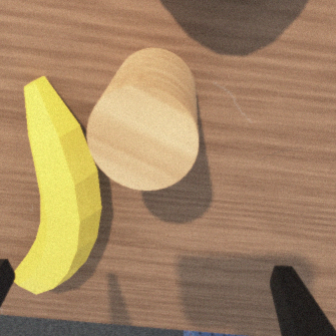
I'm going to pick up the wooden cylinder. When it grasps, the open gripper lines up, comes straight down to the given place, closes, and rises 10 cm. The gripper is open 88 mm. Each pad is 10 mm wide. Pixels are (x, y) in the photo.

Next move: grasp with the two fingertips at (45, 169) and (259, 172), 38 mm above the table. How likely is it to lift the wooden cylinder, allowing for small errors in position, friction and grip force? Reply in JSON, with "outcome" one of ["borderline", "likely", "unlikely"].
{"outcome": "unlikely"}
